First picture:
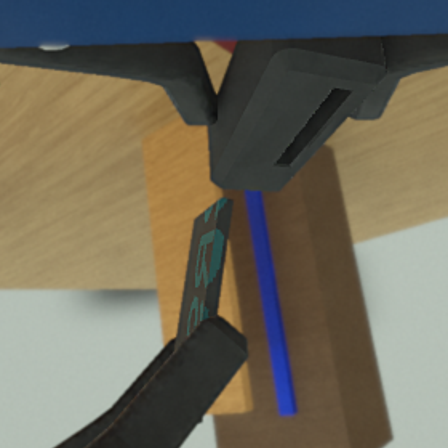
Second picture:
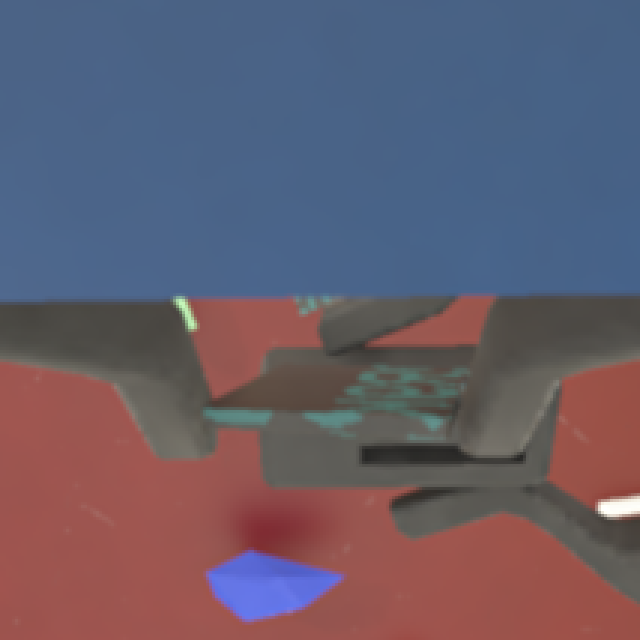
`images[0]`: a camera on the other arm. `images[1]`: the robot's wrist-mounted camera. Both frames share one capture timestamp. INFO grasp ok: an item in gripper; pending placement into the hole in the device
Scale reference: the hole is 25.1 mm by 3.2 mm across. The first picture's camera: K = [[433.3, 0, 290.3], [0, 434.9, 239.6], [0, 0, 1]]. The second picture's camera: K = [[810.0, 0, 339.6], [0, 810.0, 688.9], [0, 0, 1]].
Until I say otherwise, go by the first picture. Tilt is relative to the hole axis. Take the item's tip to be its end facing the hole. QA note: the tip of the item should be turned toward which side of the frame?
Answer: Left
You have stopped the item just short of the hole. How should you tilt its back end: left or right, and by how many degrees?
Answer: Right, 12°
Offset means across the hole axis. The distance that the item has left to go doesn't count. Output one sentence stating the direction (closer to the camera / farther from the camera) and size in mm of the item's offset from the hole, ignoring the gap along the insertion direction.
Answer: The item is 5.4 mm farther from the camera.
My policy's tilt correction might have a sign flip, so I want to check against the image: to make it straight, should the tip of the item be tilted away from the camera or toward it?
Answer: The tip should be tilted away from the camera.
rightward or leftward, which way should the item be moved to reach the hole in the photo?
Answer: rightward
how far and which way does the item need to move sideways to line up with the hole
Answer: 17.8 mm right
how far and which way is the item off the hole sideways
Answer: 17.8 mm left
